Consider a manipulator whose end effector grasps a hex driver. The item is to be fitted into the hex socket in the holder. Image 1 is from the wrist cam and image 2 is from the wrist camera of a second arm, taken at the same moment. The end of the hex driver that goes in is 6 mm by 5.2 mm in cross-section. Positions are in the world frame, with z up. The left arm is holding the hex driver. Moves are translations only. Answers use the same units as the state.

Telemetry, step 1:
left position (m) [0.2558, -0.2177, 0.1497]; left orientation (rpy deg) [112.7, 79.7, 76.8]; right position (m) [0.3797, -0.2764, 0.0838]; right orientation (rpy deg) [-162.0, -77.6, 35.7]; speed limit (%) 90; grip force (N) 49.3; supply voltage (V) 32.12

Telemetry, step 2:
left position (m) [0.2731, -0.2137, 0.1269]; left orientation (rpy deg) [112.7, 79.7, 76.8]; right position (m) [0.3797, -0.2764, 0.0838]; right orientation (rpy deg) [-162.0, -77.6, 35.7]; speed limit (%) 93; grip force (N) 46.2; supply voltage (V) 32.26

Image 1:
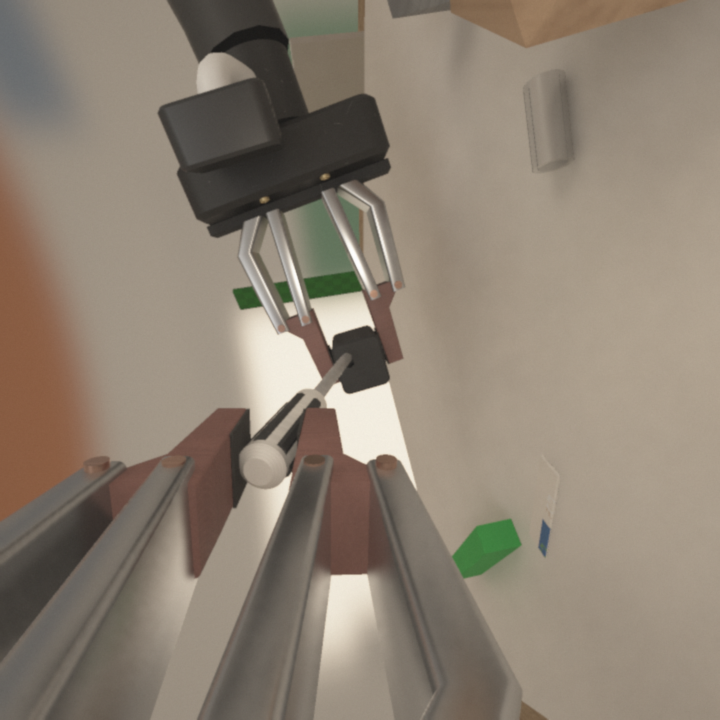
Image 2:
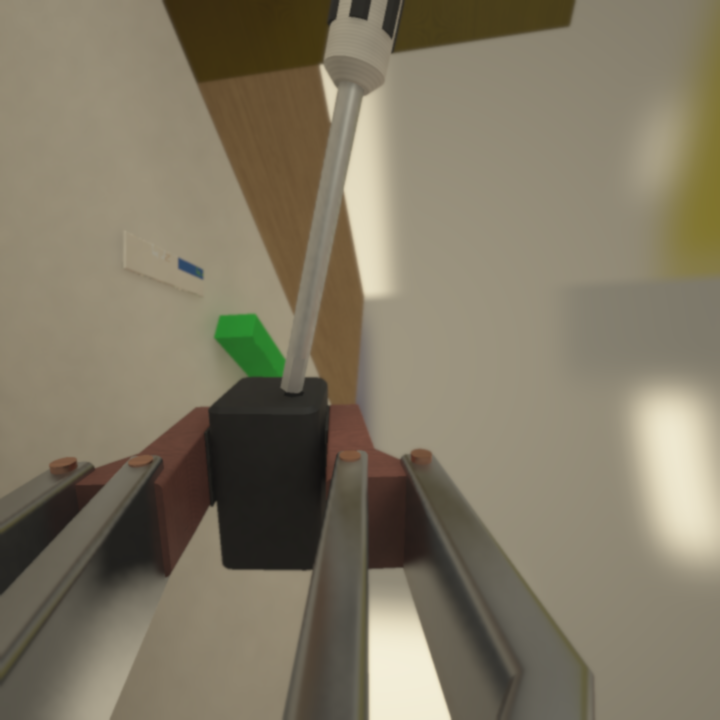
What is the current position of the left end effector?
[0.2731, -0.2137, 0.1269]

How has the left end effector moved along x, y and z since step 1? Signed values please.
[0.0173, 0.0040, -0.0228]

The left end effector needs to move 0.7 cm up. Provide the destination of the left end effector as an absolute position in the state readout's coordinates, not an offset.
[0.2731, -0.2137, 0.1339]
